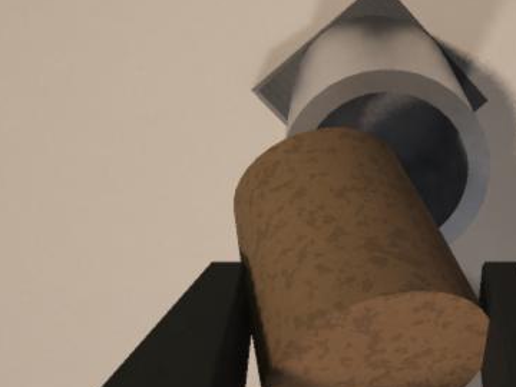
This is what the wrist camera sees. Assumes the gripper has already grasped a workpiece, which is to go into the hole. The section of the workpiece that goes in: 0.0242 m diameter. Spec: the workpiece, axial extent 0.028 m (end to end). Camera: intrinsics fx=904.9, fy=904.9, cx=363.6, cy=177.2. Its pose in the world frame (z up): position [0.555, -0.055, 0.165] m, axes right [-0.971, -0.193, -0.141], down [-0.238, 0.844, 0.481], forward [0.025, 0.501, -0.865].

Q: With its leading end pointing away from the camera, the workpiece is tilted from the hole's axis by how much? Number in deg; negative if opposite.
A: -25

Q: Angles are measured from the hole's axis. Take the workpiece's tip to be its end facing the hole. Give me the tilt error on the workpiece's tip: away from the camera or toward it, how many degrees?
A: Toward the camera, 25°

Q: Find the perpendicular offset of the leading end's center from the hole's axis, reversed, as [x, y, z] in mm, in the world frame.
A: [-10.2, 2.2, -1.0]

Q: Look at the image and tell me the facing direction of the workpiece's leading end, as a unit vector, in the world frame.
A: [0.45, -0.17, -0.88]

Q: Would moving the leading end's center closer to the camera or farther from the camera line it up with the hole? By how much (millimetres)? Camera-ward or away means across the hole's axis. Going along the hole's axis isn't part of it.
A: farther, 4.6 mm

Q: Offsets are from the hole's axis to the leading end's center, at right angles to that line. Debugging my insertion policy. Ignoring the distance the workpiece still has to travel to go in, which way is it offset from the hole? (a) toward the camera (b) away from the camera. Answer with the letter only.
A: a

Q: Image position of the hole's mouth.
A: (385, 172)

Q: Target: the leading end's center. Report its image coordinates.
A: (318, 193)

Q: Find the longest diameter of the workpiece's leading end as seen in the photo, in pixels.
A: 171 px

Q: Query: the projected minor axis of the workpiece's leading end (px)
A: 117 px

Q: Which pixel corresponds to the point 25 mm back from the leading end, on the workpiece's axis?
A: (373, 350)

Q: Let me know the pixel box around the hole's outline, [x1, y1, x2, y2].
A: [303, 92, 468, 247]

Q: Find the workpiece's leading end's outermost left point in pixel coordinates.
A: (234, 212)

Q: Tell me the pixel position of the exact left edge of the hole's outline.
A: (303, 176)

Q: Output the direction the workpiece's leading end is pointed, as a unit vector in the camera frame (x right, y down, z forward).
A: [-0.28, -0.68, 0.68]

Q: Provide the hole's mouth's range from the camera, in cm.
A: 13.6 cm

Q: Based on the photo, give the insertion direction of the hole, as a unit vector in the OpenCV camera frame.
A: [-0.03, -0.35, 0.94]

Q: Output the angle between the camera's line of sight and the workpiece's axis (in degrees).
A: 47°

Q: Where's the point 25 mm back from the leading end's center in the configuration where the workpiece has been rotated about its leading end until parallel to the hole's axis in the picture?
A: (314, 281)

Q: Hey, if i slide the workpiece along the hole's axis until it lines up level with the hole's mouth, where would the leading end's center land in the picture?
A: (320, 146)
